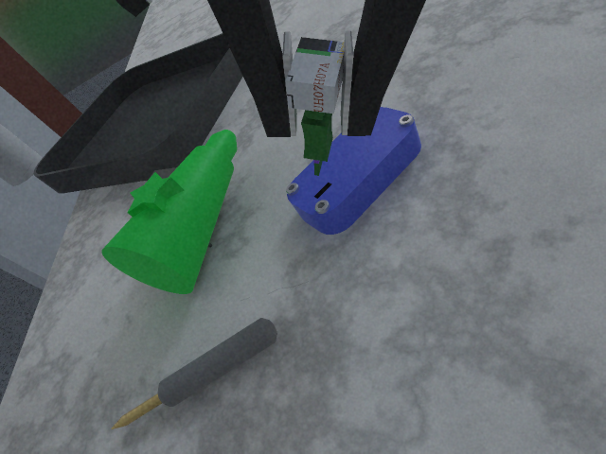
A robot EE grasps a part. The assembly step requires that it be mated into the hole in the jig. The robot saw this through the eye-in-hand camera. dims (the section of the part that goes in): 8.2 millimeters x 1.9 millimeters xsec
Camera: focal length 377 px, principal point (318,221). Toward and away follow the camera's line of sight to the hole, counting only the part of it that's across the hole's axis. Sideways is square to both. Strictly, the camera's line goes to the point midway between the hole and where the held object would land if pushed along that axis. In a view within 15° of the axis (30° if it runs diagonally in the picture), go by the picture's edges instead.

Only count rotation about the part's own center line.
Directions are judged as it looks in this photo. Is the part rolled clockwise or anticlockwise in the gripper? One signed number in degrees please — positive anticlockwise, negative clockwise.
-12
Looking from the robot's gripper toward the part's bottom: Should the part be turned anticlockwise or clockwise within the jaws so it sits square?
anticlockwise
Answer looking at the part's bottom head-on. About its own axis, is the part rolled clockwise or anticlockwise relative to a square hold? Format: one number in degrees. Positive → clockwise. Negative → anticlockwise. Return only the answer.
-12
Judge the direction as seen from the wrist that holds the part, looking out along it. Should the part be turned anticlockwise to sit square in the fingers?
yes
